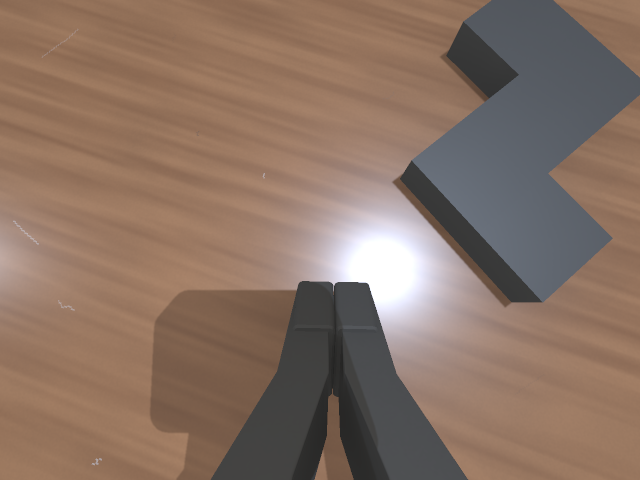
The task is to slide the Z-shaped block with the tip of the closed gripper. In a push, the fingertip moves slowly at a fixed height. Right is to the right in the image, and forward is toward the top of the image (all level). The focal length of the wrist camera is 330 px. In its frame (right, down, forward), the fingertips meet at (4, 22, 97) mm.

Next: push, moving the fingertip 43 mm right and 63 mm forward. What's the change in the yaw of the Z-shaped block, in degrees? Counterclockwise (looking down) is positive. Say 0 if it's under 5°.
-22

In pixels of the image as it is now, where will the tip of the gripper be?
(461, 118)

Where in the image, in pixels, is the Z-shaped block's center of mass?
(518, 134)

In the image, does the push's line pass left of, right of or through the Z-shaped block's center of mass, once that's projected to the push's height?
Left of it
